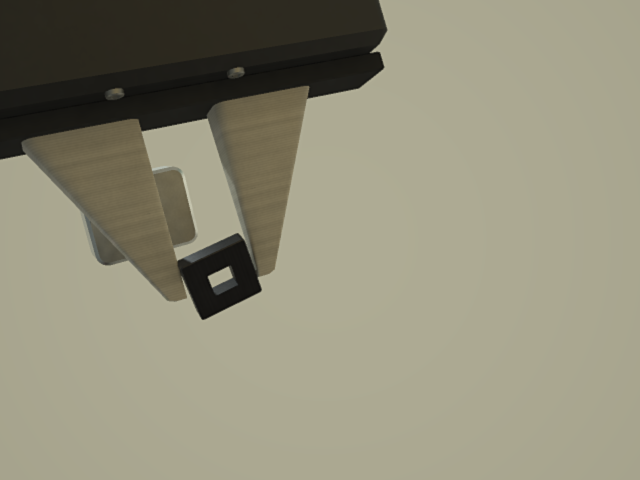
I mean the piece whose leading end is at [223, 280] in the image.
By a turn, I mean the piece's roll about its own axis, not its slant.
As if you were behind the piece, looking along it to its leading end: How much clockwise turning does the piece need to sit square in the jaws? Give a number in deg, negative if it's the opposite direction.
-11
